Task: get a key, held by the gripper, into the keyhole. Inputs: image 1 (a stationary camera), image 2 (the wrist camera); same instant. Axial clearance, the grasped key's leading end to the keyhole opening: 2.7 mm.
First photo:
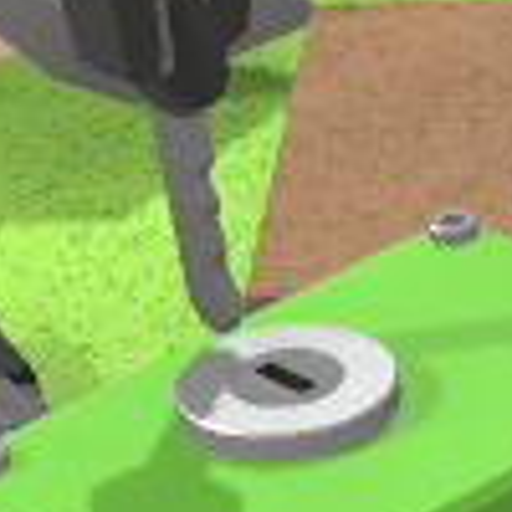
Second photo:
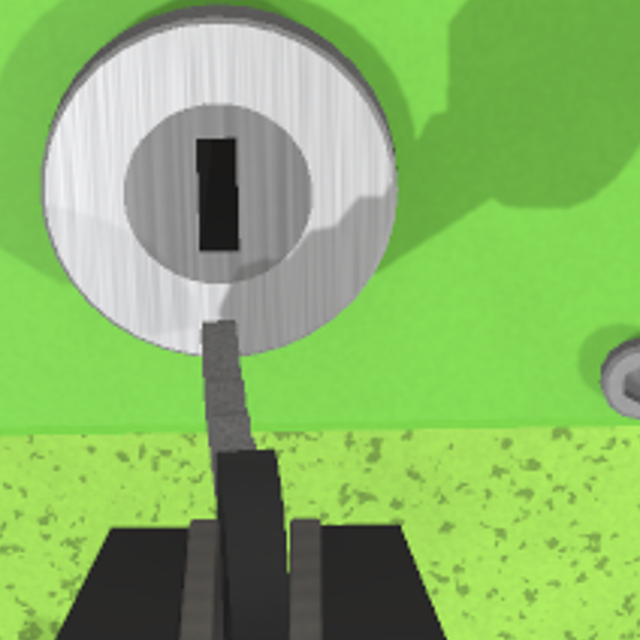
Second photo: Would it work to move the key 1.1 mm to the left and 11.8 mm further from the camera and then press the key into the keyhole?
No. That move goes the wrong way. Swing the key's tail end 4.9 degrees to the left, pivoting on its tip. Shift the key 1.1 mm to the left and 11.8 mm nearer to the camera. Then slide it straight in.
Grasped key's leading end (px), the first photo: [223, 328]
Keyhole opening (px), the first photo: [285, 377]
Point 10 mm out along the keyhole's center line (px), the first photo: [277, 306]
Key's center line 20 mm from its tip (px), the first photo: [195, 190]
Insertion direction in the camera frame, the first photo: [0.06, 0.83, 0.56]
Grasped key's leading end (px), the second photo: [218, 349]
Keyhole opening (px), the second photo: [217, 195]
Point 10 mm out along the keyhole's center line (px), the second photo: [213, 241]
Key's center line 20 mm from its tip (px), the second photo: [233, 457]
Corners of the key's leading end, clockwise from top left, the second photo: [201, 334], [234, 332], [235, 363], [202, 365]
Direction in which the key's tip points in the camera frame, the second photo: [-0.03, -0.47, 0.88]
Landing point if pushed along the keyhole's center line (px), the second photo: [219, 335]
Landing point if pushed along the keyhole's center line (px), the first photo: [225, 347]
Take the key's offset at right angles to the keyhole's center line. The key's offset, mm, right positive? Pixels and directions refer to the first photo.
-7.0 mm
